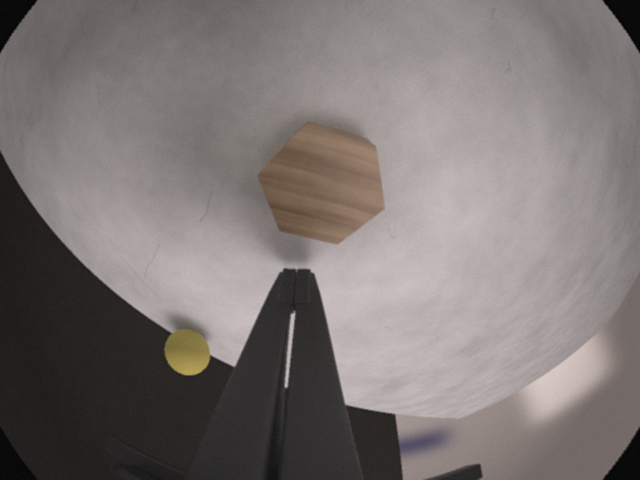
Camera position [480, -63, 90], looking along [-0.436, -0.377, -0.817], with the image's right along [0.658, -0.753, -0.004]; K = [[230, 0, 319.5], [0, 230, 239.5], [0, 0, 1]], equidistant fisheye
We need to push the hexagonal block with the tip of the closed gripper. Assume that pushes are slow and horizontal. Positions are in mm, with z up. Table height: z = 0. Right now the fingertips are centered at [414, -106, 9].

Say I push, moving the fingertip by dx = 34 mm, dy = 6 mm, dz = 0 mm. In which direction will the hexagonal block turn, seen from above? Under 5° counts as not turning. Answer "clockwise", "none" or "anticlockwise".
anticlockwise

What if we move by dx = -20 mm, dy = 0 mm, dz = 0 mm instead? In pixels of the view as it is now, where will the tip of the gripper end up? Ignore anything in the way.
[274, 294]

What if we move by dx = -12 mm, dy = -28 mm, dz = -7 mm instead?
[323, 300]

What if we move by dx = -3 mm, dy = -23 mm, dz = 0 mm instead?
[328, 298]
